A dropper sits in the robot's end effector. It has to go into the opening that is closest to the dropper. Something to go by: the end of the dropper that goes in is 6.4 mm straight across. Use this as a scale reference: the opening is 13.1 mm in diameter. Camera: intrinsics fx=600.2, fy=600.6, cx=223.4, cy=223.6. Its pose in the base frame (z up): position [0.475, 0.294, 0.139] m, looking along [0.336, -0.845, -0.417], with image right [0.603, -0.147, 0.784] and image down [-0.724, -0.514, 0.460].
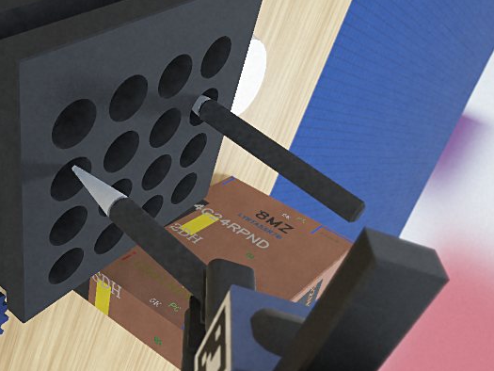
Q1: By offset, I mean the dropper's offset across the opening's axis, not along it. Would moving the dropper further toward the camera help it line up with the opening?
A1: No
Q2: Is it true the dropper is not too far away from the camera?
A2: Yes
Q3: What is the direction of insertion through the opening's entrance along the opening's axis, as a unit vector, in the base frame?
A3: [0.06, 0.15, -0.99]
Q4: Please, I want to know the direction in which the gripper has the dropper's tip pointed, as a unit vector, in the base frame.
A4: [0.11, 0.16, -0.98]
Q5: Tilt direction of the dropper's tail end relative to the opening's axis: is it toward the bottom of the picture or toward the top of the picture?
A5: down
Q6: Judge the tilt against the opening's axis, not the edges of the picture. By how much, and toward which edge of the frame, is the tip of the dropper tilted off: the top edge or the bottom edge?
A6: 3° toward the top edge
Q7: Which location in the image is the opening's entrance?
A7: [71, 179]
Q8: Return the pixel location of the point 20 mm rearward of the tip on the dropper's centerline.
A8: [130, 217]
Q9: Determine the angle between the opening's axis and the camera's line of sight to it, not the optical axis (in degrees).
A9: 58
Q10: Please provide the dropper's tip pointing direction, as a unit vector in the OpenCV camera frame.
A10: [-0.73, -0.61, 0.31]
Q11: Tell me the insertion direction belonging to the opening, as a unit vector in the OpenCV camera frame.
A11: [-0.76, -0.57, 0.31]
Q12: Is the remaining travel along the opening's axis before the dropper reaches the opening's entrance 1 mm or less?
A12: yes
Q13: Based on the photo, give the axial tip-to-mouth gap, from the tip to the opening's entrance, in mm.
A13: 0
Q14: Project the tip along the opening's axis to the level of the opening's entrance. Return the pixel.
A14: [73, 167]
